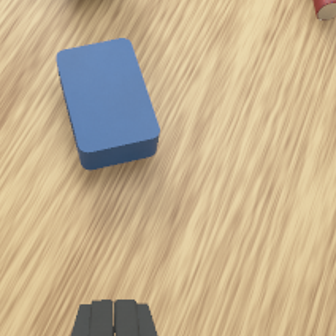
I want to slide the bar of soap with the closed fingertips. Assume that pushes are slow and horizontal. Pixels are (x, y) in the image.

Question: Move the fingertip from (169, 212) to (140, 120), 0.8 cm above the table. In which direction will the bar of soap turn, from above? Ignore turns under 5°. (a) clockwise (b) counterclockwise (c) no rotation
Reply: b

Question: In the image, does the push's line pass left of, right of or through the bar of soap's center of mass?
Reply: Right of it

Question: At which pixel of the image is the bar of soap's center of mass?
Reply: (106, 103)
